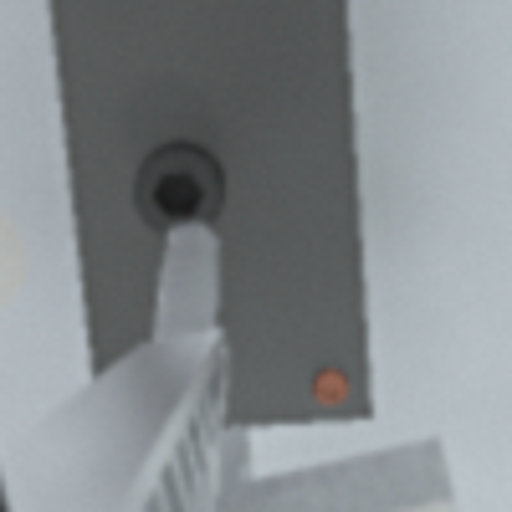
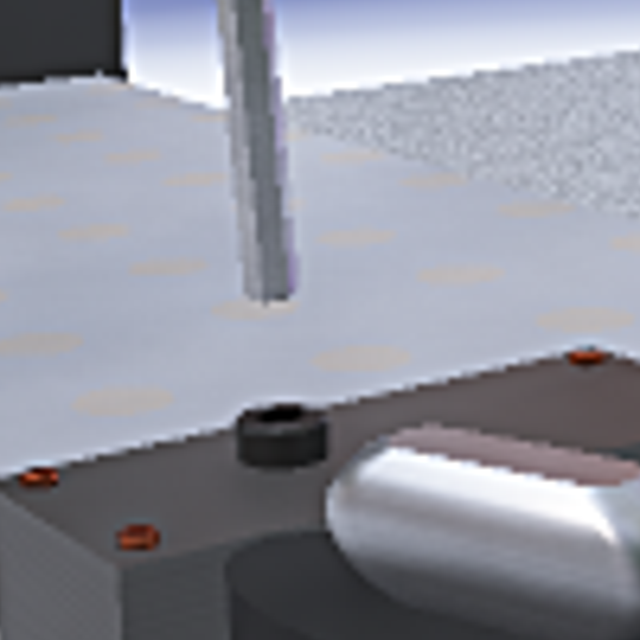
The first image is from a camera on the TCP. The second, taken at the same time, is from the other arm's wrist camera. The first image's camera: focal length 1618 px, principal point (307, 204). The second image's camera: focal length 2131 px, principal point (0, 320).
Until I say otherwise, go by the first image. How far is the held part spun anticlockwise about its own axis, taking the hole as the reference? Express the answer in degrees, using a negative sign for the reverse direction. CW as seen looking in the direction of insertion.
10
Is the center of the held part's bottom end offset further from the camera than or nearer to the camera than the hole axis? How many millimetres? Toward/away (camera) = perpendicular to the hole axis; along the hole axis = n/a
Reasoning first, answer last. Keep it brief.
The first image: tip at (191, 245), hole at (178, 195)
The second image: tip at (272, 295), hole at (280, 416)
Let g be the gap along the axis, d the offset away from the first image's camera, and s the offset to the right in the first image
s ≈ 3.1 mm
In the first image it looks 5.3 mm out along the axis: 0.28 g + 0.96 d - 0.02 s = 5.3
In the second image it looks 14.6 mm out along the axis: 0.96 g - 0.06 d - 0.29 s = 14.6
Solving: g = 16.2 mm, d = 0.9 mm
=> further, 0.9 mm
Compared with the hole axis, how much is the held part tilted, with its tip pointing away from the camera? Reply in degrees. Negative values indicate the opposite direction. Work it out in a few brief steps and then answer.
If it were straight, the held part would be seen about 18° from end-on
It's seen about 21° from end-on
Its rear end leans 21 - 18 = 3° further from the camera, so its tip points nearer to the camera
=> -3
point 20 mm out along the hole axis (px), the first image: (165, 243)
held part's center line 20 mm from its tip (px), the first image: (186, 313)
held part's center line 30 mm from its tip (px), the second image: (249, 51)
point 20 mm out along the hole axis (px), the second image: (271, 259)
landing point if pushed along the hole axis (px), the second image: (279, 424)
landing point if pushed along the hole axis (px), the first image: (200, 207)
